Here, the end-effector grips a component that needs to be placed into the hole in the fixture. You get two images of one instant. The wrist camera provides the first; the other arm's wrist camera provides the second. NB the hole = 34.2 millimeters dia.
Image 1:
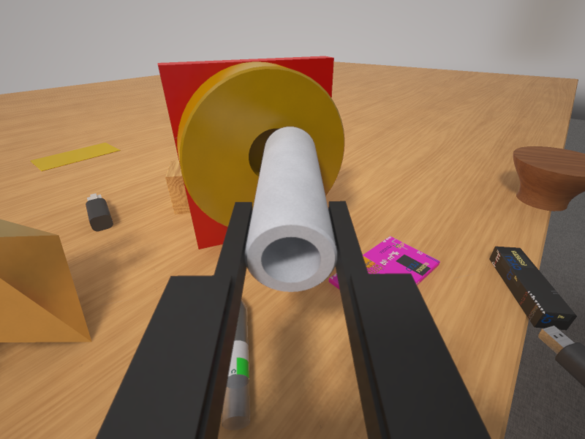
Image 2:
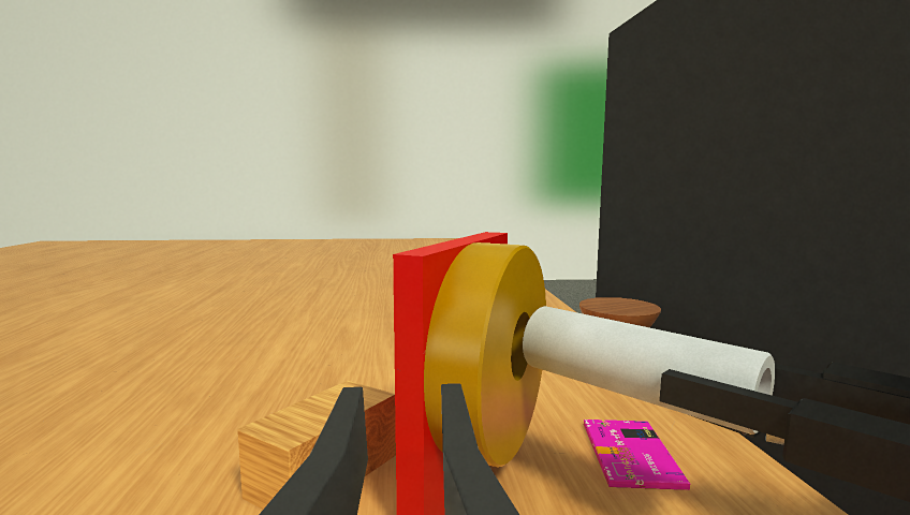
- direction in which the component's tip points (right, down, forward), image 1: [-0.01, -0.55, 0.84]
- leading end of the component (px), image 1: [290, 152]

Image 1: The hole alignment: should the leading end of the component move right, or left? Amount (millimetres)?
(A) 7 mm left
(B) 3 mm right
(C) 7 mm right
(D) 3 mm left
A

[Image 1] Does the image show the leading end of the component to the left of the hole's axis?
no

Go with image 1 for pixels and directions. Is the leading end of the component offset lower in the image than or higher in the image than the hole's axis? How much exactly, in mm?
higher, 4 mm
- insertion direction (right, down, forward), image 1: [-0.35, -0.51, 0.79]
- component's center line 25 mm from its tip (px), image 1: [290, 169]
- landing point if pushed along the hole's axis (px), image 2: [526, 334]
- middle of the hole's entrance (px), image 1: [275, 155]

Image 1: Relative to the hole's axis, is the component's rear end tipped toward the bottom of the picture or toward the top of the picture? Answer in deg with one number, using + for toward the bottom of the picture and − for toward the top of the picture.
0.6
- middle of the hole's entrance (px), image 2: [521, 346]
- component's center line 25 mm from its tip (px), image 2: [585, 348]
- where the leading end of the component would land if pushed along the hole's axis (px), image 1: [285, 148]
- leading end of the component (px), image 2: [541, 336]

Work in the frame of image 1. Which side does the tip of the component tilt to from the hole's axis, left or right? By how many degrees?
right, 20.0°
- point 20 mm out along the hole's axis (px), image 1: [285, 167]
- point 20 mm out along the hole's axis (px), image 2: [561, 351]

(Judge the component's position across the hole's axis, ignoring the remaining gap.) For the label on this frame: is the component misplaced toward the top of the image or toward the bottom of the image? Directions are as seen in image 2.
Top
